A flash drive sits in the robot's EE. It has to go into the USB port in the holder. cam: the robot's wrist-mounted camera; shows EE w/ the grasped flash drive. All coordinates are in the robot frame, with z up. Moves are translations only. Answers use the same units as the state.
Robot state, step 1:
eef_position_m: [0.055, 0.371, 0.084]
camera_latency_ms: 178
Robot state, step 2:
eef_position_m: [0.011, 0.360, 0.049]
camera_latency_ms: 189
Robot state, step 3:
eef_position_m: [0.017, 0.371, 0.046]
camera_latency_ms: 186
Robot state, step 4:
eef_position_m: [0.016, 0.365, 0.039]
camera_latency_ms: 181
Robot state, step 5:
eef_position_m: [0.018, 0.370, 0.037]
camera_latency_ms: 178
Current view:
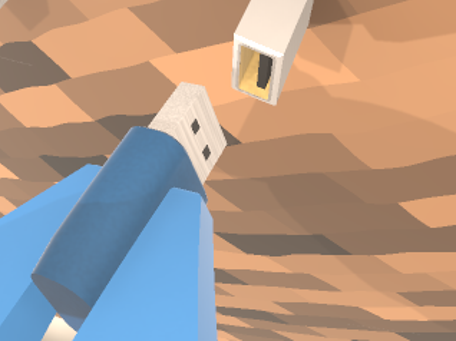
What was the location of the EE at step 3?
[0.017, 0.371, 0.046]

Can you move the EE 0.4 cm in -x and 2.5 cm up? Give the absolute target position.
[0.014, 0.370, 0.062]

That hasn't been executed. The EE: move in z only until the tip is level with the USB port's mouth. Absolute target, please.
[0.018, 0.370, 0.034]
